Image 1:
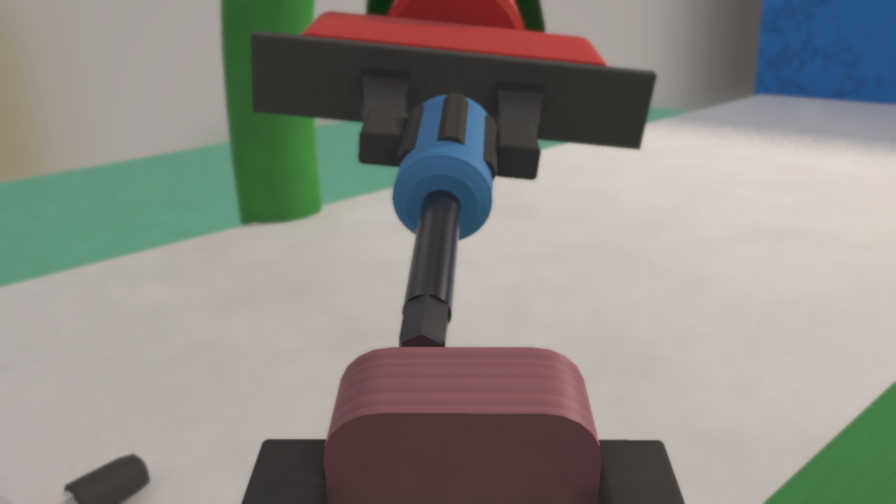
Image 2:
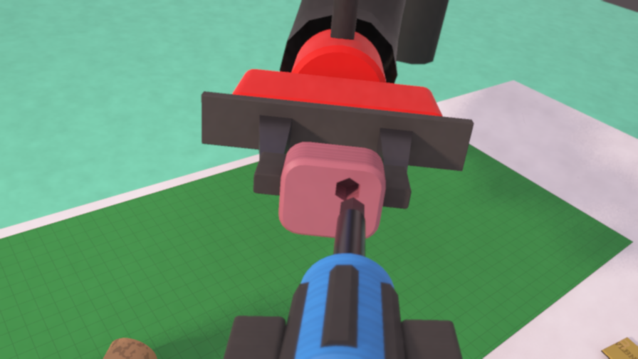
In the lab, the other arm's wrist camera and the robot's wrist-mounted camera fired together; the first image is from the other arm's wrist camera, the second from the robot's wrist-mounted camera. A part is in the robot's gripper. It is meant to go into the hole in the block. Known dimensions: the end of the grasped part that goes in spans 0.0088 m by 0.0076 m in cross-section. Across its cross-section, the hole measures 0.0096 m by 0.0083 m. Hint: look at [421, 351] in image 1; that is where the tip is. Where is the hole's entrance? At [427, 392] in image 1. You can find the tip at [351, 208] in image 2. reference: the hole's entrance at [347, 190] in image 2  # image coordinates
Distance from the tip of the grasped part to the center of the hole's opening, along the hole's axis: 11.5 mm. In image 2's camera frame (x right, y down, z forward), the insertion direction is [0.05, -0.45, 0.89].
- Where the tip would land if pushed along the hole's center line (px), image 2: [351, 192]
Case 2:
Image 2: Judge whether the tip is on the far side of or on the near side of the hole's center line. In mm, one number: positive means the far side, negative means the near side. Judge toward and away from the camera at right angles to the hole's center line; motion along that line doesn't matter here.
0.8
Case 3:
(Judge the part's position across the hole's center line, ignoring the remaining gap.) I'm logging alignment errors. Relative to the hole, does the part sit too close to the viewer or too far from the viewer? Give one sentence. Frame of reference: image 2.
It sits too far from the viewer.
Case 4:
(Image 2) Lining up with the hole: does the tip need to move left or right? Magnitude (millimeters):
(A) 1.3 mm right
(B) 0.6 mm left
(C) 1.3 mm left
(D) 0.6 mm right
C
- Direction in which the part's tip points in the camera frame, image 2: [0.08, -0.35, 0.93]
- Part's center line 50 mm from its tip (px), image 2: [347, 294]
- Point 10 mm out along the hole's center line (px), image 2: [347, 204]
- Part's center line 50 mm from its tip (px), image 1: [441, 201]
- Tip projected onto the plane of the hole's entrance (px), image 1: [418, 396]
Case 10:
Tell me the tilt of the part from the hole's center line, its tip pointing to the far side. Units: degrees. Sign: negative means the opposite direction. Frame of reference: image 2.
6
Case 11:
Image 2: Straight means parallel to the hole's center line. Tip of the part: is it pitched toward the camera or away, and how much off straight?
Away, 6°
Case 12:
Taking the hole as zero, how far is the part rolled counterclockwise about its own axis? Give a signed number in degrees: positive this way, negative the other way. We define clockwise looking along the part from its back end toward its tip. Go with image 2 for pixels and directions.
1
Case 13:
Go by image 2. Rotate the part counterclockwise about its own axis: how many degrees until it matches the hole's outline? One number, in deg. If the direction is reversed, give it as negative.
-1
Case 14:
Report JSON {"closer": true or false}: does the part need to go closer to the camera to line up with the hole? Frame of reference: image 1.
{"closer": true}
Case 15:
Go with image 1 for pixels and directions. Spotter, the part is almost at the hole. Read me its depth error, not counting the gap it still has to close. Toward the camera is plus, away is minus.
-0.7 mm
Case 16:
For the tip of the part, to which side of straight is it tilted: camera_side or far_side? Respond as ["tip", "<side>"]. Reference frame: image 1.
["tip", "far_side"]
